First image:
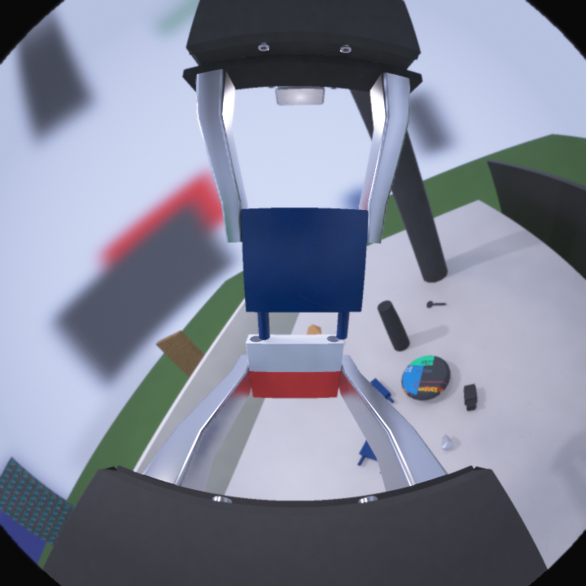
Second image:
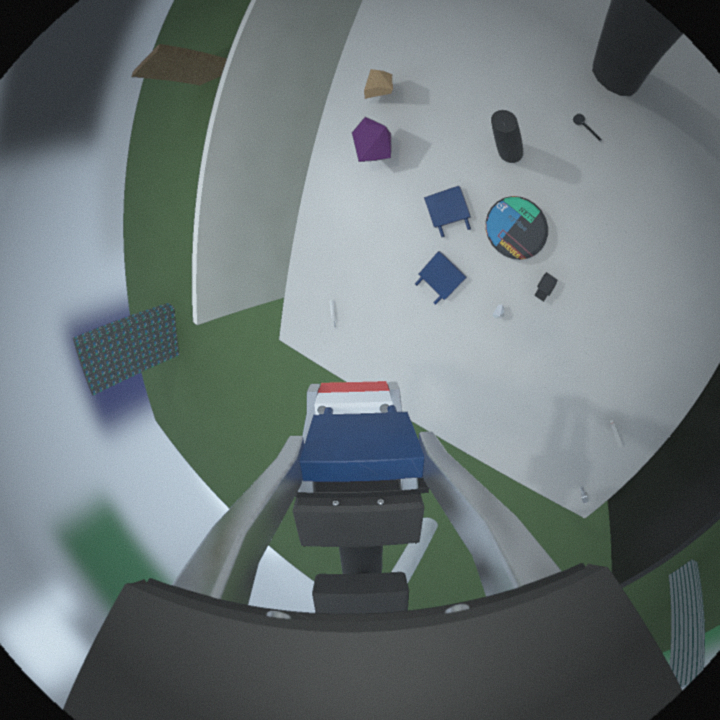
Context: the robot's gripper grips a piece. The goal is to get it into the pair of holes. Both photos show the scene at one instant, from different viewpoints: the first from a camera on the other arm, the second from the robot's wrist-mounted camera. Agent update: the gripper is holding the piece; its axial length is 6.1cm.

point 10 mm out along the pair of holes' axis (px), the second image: (353, 417)
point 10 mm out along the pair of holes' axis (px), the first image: (295, 321)
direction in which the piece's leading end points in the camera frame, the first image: [0.00, 0.95, 0.31]
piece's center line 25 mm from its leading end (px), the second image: (361, 429)
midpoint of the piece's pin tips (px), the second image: (360, 409)
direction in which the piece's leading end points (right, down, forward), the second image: [-0.02, -0.28, 0.96]
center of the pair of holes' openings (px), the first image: (295, 339)
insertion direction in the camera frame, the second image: [-0.02, -0.28, 0.96]
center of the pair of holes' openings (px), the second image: (353, 409)
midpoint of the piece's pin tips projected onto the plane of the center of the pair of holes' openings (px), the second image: (360, 409)
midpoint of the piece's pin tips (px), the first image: (303, 338)
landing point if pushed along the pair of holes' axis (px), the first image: (303, 339)
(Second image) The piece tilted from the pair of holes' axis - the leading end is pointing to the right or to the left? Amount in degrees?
0°
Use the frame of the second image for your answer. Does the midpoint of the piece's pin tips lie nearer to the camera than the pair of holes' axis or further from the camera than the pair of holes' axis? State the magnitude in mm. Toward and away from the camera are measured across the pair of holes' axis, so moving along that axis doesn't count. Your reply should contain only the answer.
0 mm
